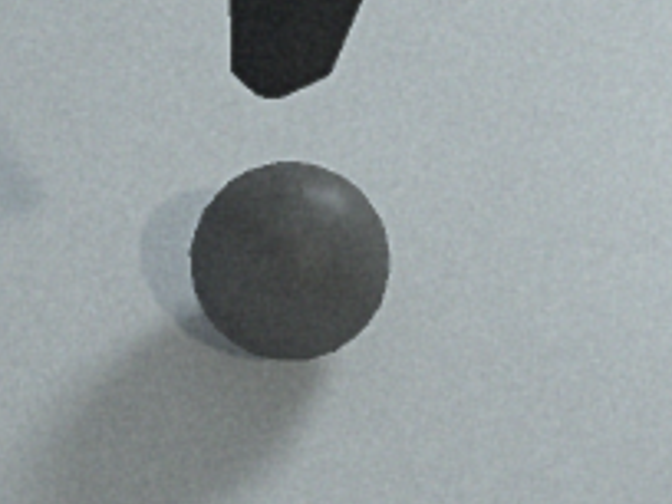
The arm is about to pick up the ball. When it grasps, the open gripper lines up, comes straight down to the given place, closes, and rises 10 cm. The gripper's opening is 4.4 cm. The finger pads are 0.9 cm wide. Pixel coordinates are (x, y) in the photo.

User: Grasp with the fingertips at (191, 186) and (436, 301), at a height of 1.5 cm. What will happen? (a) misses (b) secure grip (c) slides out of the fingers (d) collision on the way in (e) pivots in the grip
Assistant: b
